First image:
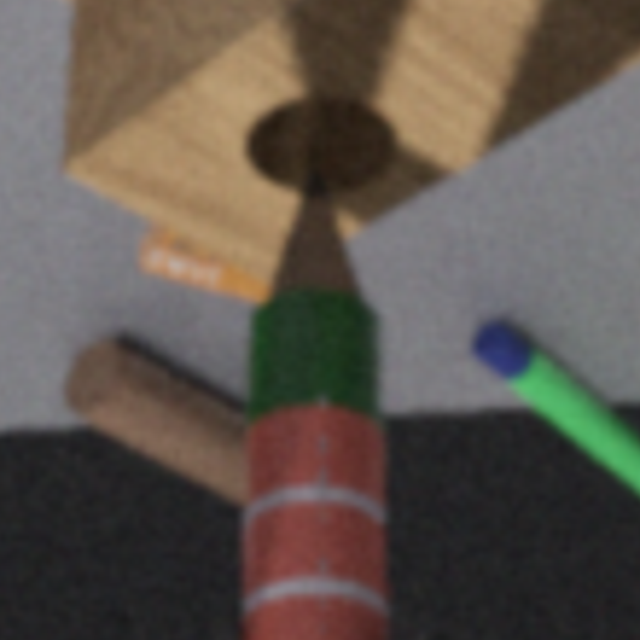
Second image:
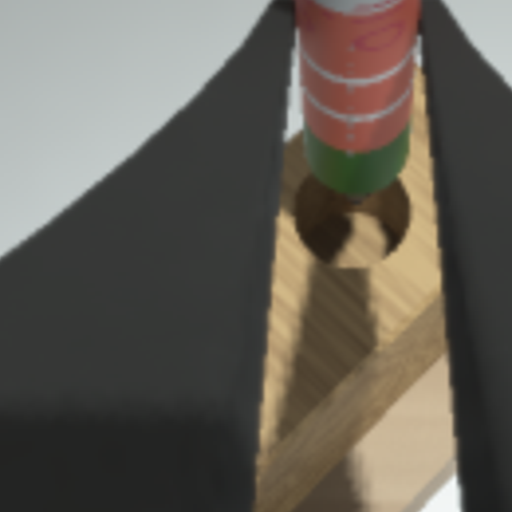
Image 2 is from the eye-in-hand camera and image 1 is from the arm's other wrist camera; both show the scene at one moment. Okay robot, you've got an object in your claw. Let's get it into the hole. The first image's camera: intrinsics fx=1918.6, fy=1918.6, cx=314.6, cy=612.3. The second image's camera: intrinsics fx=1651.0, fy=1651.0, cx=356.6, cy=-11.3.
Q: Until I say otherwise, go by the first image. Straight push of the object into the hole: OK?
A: Yes. It's lined up and straight, so slide it straight in.
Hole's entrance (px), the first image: (321, 147)
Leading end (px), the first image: (315, 174)
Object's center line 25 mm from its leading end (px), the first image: (315, 366)
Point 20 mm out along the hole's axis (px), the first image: (322, 297)
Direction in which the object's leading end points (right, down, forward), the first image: [0.00, -0.91, 0.42]
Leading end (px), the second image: (357, 200)
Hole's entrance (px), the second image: (351, 211)
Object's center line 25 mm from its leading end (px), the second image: (357, 130)
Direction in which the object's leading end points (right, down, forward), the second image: [0.00, 0.49, 0.87]
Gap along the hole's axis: 3.4 mm
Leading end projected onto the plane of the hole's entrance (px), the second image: (357, 209)
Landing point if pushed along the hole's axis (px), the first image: (315, 149)
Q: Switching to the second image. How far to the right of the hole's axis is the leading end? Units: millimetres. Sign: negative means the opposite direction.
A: 0.8
